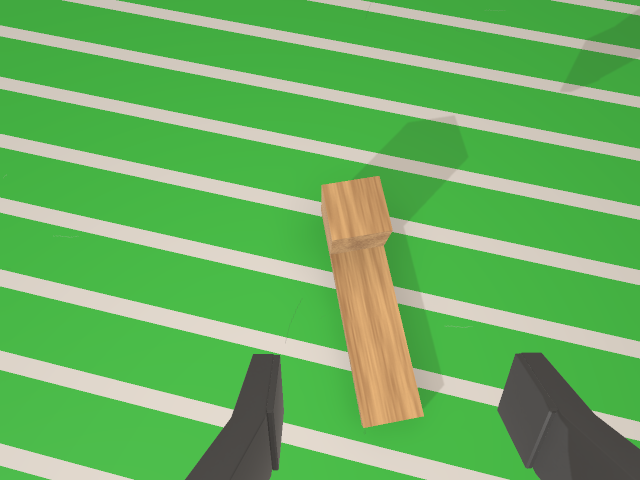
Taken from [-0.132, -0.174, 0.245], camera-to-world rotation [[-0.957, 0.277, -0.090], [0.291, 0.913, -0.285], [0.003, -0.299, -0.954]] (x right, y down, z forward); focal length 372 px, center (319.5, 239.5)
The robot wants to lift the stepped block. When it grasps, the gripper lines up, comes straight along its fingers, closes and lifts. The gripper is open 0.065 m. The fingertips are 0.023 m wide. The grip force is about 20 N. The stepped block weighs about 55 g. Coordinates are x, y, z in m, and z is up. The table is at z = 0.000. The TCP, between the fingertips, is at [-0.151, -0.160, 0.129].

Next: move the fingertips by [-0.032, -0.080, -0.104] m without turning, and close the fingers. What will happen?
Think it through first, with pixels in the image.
Open fingertips: [313, 225] and [417, 224]
Their height above the table: 0.026 m
Way in: clear.
The fingers overlap it by 0.022 m from their tips.
Width at the pads: 0.037 m
Once gripped, the pads press on it head-on.
Weight: about 55 g
Center of mass: [361, 265]
The pads can hold that.
Answer: It's held firmly, and lifts cleanly.
